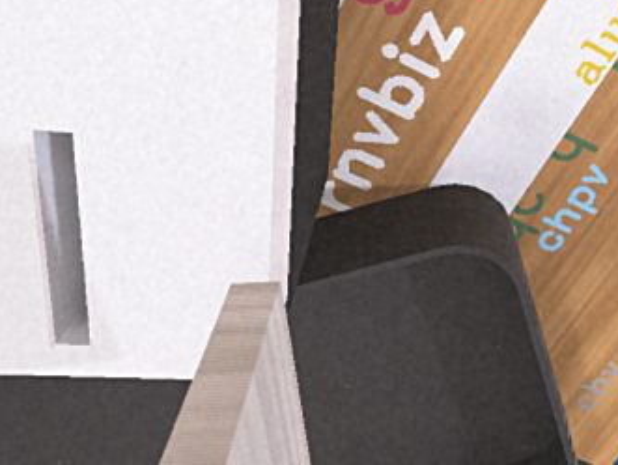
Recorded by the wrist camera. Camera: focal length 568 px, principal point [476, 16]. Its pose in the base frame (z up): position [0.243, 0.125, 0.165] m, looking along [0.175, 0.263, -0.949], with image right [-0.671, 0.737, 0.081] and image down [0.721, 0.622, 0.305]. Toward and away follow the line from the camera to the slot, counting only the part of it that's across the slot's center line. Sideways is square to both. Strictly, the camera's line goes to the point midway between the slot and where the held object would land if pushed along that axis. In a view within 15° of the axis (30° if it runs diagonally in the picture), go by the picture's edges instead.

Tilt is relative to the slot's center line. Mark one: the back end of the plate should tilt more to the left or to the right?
left

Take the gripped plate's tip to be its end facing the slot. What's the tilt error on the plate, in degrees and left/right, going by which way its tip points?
2° left

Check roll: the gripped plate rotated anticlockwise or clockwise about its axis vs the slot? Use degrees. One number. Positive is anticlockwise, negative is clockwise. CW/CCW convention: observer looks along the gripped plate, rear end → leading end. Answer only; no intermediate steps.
7

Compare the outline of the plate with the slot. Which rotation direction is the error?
Counterclockwise
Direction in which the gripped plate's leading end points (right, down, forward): [-0.07, -0.39, 0.92]

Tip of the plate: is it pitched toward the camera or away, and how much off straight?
Toward, 5°

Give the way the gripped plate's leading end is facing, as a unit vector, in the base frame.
[-0.08, -0.06, -1.00]

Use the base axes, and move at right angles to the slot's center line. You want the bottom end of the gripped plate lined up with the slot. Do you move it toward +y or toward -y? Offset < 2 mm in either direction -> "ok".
-y
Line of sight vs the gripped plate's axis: 58 degrees
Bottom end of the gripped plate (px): [278, 401]
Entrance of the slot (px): [61, 247]
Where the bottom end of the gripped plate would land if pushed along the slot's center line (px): [316, 256]

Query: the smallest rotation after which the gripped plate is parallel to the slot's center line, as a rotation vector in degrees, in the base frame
[3, -4, 0]
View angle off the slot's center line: 47 degrees
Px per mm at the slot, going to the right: 6.0
